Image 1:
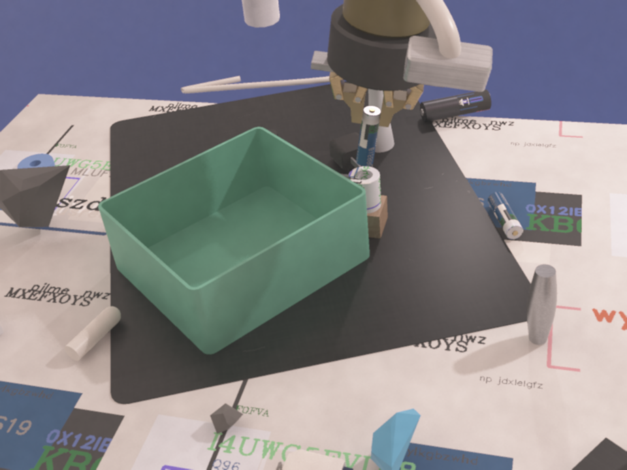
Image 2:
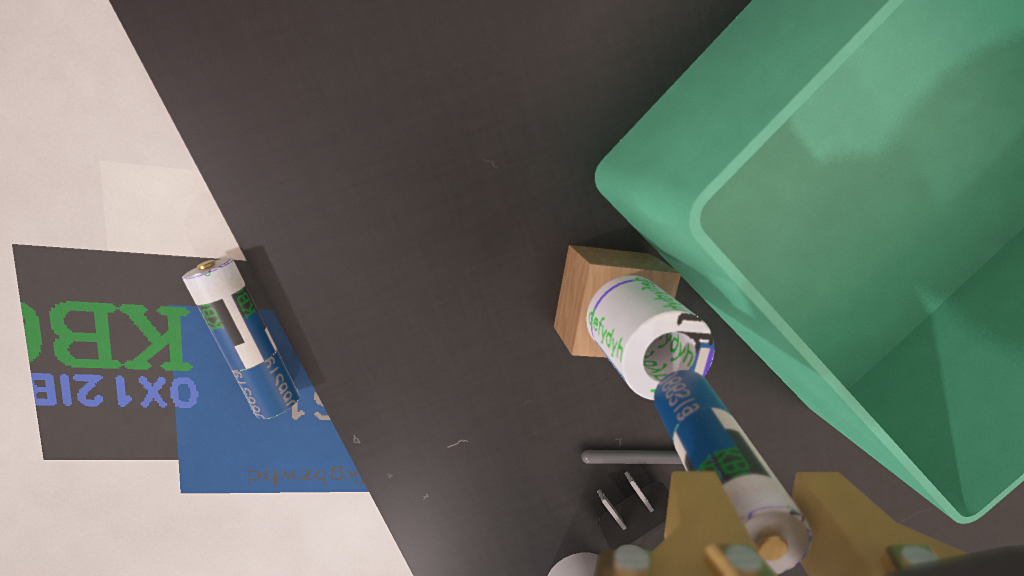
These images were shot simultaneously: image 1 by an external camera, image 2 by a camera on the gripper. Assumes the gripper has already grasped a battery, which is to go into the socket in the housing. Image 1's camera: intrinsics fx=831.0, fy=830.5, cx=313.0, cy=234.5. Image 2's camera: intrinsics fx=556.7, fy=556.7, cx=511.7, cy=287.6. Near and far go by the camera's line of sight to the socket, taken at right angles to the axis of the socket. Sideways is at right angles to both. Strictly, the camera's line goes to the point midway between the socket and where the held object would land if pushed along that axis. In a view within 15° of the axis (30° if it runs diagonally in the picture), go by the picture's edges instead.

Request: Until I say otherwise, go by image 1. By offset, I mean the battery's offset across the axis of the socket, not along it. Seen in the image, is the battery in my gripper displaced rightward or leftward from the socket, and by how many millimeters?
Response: Rightward, 1.0 mm
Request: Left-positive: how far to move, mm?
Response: 1.0 mm
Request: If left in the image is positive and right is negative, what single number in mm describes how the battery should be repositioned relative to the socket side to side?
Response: +1.0 mm
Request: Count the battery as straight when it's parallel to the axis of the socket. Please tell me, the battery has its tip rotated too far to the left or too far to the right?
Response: Too far to the left.
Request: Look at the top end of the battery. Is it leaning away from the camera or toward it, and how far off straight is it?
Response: Toward the camera, 2 degrees
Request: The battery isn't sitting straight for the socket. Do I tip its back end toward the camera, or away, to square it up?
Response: Away
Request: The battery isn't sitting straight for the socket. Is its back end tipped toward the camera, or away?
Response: Toward
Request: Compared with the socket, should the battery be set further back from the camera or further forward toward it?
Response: Further forward
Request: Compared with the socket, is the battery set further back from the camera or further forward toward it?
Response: Further back
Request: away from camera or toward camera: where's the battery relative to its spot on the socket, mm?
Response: away from camera, 5.9 mm
